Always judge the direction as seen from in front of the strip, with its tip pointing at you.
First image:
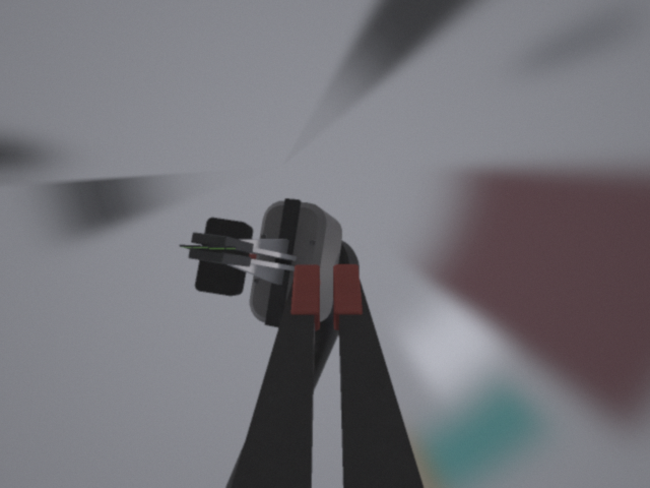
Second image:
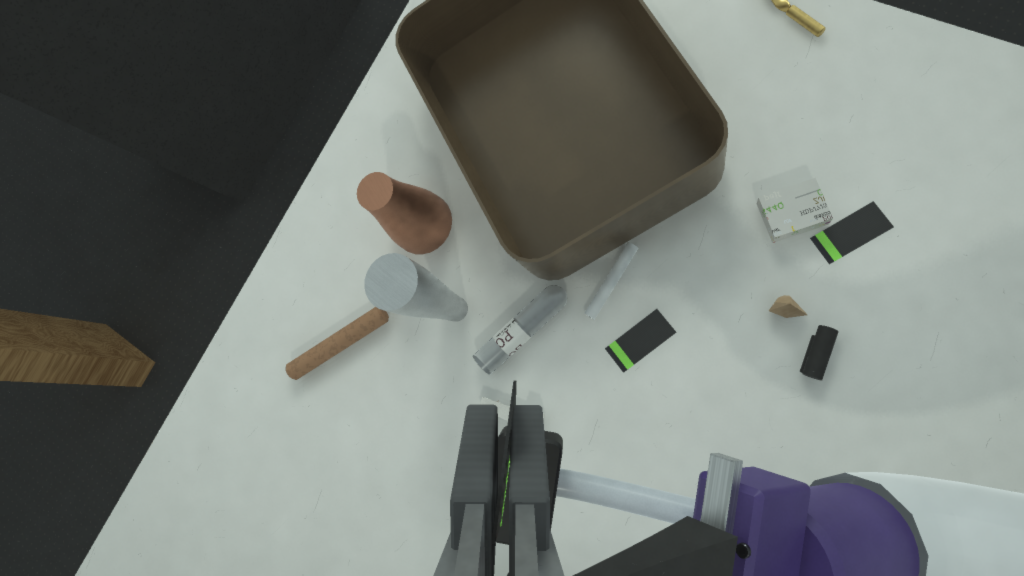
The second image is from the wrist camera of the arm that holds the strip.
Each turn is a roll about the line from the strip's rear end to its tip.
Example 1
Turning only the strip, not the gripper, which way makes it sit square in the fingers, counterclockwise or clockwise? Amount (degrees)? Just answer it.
7 deg clockwise
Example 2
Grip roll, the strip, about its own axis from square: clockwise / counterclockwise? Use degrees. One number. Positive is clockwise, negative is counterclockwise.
-7
